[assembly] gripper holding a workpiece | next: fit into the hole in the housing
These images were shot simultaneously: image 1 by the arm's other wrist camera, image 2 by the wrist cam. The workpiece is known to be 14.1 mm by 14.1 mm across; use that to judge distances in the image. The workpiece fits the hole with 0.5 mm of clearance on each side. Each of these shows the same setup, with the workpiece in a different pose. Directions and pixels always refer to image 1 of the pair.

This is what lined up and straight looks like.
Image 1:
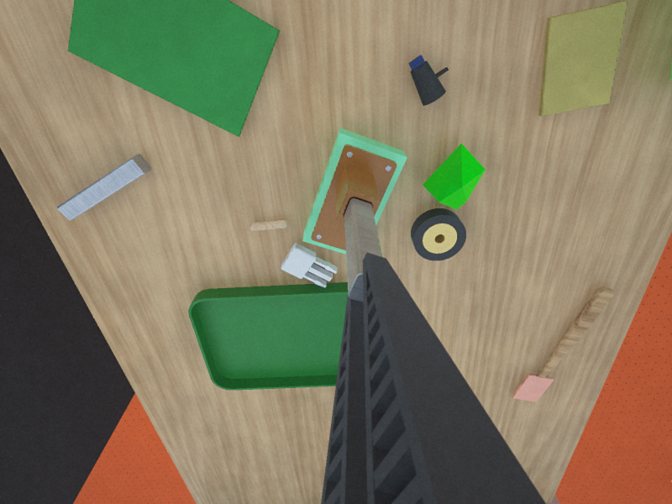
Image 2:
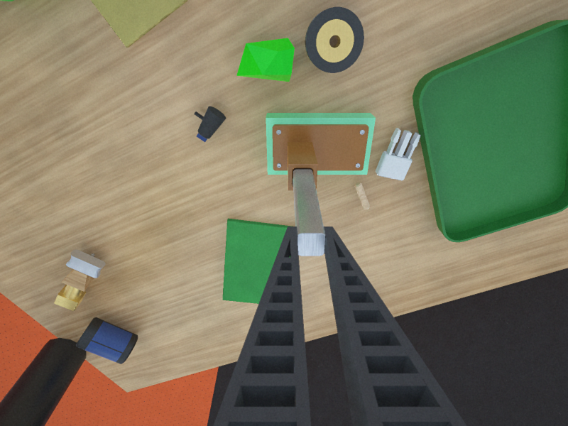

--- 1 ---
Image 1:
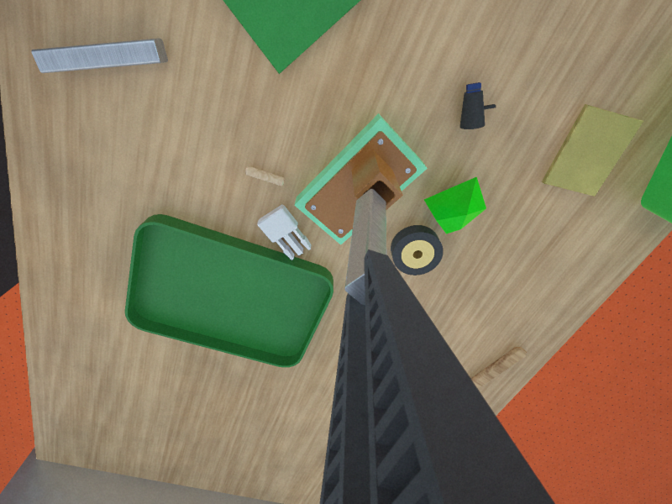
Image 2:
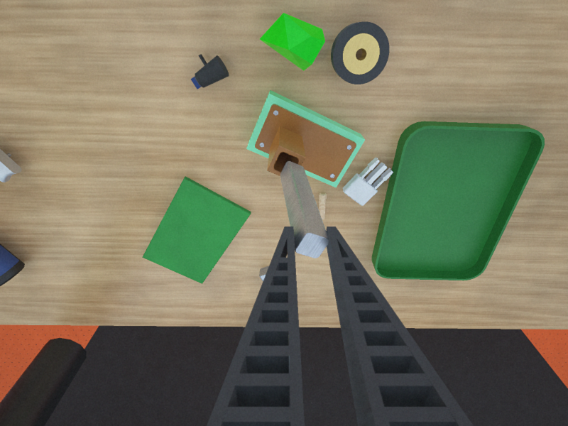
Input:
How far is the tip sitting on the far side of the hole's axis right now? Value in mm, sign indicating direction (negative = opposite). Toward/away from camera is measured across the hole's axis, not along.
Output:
1.1

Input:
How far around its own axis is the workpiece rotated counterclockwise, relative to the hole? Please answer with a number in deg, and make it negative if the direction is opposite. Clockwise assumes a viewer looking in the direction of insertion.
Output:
-1

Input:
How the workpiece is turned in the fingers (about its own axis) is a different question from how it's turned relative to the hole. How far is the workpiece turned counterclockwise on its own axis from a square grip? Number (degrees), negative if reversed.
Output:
-26
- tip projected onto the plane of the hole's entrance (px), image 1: [370, 199]

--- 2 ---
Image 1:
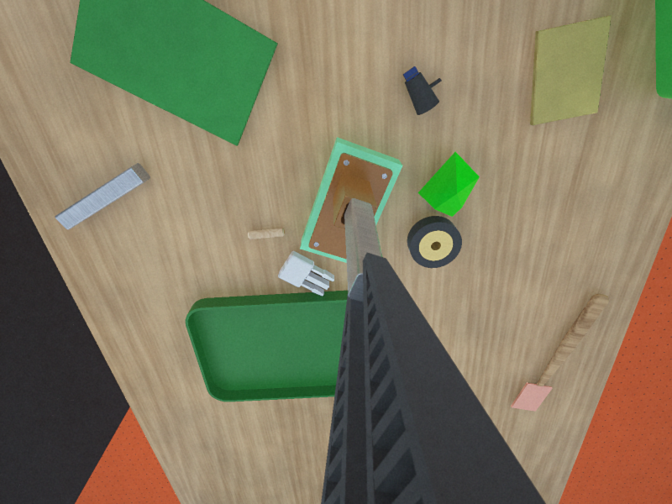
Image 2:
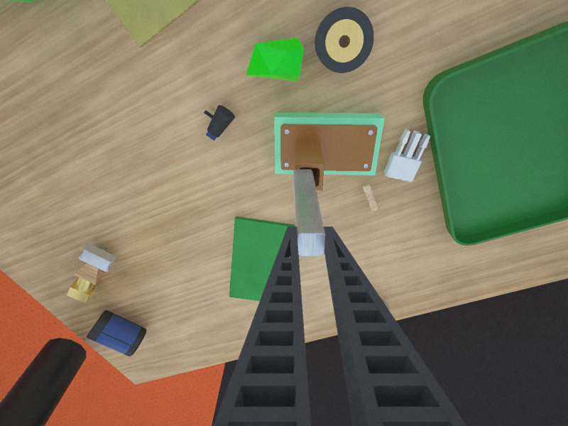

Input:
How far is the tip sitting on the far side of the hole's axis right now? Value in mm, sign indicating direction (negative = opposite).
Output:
-4.0

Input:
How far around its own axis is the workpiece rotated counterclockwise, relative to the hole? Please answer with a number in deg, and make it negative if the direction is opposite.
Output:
0

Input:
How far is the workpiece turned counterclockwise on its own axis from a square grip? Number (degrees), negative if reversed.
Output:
0
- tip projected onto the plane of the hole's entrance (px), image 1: [357, 209]

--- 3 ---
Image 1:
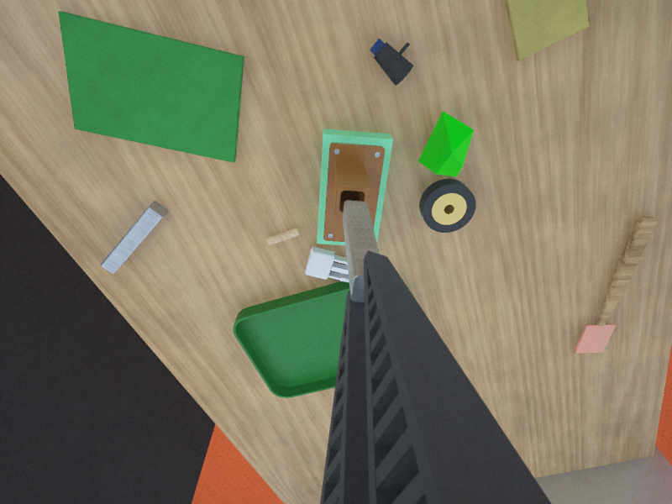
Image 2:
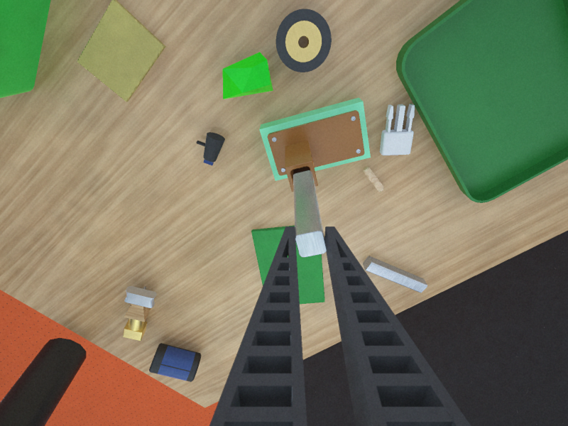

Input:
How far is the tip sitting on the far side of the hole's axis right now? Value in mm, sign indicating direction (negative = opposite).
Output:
1.7

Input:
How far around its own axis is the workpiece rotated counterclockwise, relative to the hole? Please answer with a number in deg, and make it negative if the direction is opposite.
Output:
-1

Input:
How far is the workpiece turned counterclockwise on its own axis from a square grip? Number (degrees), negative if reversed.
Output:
14
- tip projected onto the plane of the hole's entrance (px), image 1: [353, 204]
